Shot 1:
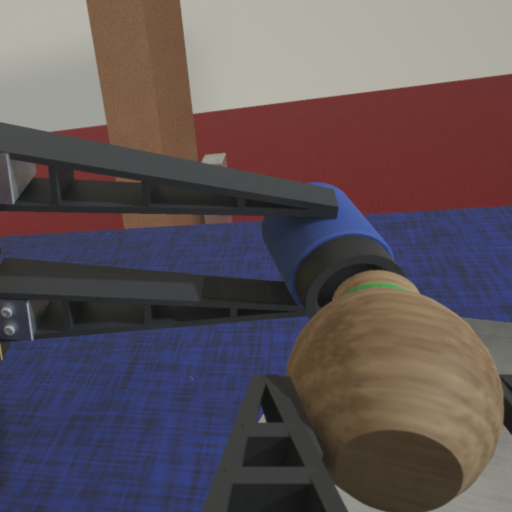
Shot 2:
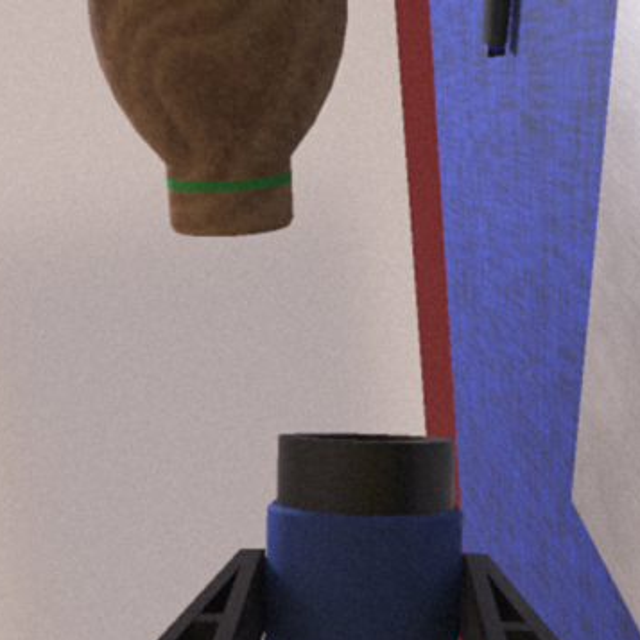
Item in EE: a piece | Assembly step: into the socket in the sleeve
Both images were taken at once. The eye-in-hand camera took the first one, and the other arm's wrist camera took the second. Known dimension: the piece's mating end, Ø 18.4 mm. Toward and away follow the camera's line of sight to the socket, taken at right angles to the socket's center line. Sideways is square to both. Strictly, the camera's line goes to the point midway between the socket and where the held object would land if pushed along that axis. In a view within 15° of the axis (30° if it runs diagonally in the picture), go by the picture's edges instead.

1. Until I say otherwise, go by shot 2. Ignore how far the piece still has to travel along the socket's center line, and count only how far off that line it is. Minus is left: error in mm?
-21.4 mm
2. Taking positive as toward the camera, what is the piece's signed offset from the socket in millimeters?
+9.3 mm
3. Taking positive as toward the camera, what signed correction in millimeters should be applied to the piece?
-9.3 mm
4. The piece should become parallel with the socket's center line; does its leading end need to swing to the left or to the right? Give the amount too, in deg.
3.5° left
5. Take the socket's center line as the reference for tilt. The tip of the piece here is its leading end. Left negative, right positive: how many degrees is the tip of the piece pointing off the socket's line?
3.5°
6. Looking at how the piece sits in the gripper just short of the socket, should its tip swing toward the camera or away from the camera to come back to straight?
Its tip should swing 18.6° toward the camera.
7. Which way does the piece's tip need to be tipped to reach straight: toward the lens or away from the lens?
Toward the lens, by 18.6°.
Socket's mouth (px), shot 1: (355, 296)
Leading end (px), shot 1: (375, 303)
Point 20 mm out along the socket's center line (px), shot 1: (385, 341)
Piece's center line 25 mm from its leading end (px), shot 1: (384, 373)
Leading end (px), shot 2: (232, 226)
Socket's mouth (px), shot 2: (366, 437)
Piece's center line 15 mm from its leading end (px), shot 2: (225, 121)
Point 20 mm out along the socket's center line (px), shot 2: (369, 311)
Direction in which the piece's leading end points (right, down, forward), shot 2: [0.05, 0.93, 0.36]
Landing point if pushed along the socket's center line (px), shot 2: (228, 436)
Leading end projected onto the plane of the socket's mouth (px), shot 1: (328, 235)
